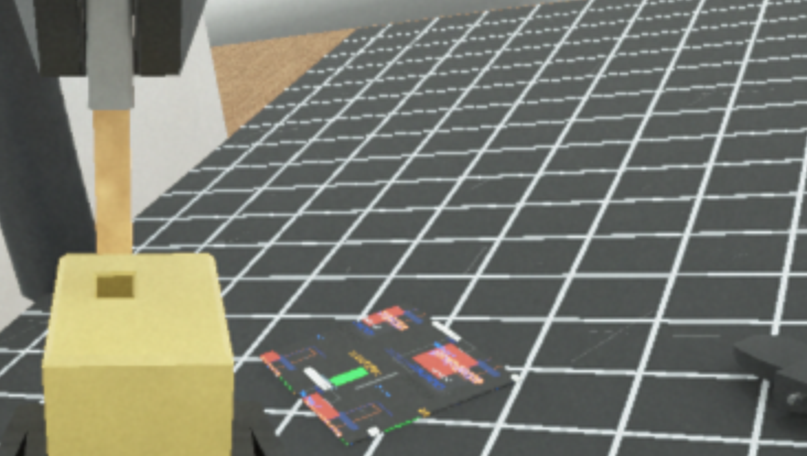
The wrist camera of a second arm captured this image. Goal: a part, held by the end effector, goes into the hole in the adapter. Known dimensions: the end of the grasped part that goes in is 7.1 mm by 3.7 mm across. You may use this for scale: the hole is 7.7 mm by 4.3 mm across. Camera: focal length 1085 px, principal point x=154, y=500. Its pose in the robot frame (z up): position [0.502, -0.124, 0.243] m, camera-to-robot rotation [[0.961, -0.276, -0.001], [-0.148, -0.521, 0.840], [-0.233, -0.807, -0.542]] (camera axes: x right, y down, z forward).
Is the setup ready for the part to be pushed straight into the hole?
Yes. It's lined up and straight, so slide it straight in.
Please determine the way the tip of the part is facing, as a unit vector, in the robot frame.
[-0.23, 0.00, -0.97]
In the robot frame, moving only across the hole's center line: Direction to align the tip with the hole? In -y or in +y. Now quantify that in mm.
0.1 mm -y
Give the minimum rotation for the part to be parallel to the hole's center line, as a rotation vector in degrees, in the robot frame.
[0, 0, 0]
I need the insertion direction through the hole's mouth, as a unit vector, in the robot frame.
[-0.23, 0.00, -0.97]
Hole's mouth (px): x=114, y=284
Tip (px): x=115, y=244
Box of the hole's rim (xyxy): [94, 272, 133, 297]
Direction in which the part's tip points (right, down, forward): [0.00, 0.85, 0.53]
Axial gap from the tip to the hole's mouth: 4.6 mm
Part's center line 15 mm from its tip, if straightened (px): x=111, y=103
